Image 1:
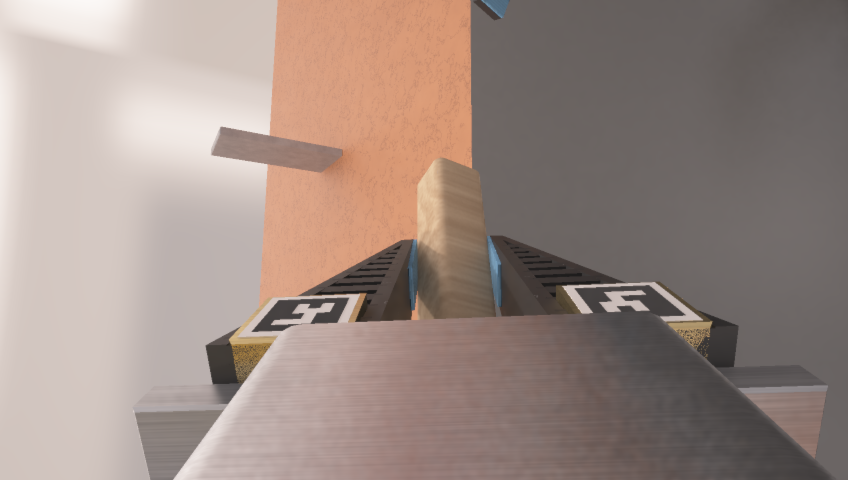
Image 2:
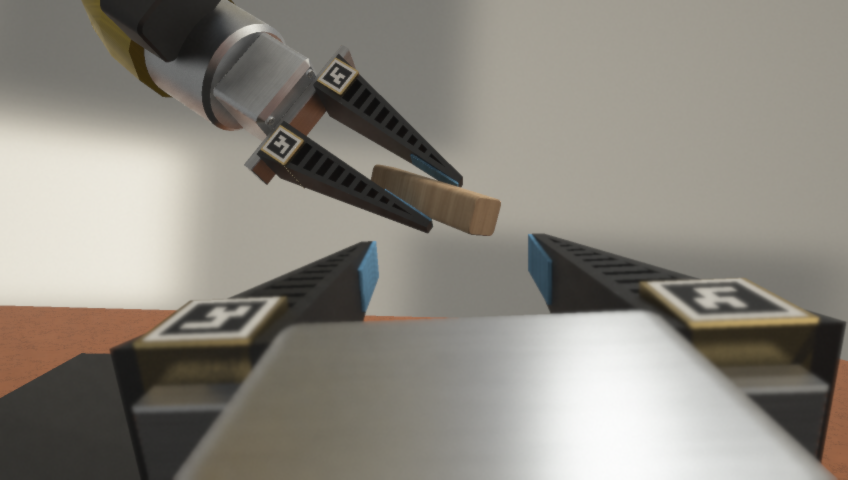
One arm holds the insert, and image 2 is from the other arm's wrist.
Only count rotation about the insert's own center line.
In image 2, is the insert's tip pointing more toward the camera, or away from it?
Toward

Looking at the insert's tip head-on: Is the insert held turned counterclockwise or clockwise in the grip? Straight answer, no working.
Counterclockwise

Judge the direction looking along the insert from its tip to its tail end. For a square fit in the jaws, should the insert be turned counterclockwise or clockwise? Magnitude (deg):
Clockwise, 30°

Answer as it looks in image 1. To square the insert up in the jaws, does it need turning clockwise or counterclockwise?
Counterclockwise

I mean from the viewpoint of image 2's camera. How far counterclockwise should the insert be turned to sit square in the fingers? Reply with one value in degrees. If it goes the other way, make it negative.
-30
